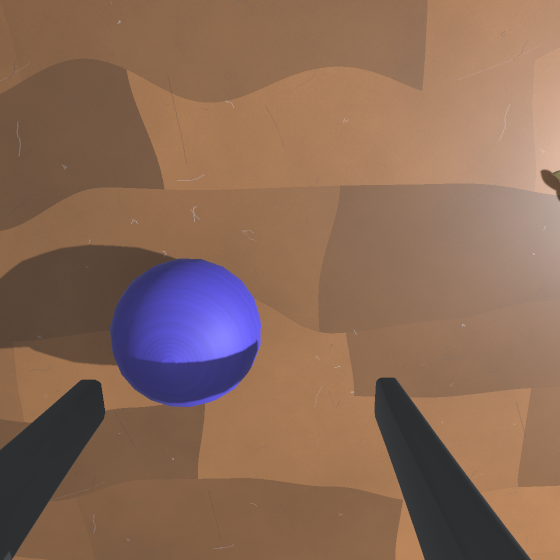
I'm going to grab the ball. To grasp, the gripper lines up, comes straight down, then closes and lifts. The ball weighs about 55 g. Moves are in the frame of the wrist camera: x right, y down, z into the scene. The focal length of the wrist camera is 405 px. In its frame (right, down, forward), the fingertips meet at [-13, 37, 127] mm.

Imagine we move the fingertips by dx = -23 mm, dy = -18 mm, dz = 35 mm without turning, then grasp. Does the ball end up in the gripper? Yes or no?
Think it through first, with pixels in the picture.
Open fingertips: [83, 327] and [296, 326]
Their height above the table: 23 mm
Way in: clear.
The fingers overlap it by 33 mm from their tips.
Width at the pads: 55 mm
Once gripped, the pads press on it head-on.
Weight: about 55 g
Center of mass: [188, 331], 0 mm horizontally from the middle of where it's gripped
The pads can hold that.
Answer: Yes

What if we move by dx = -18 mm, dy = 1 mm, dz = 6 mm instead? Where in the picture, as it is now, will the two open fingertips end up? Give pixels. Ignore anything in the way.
[57, 396] and [317, 394]
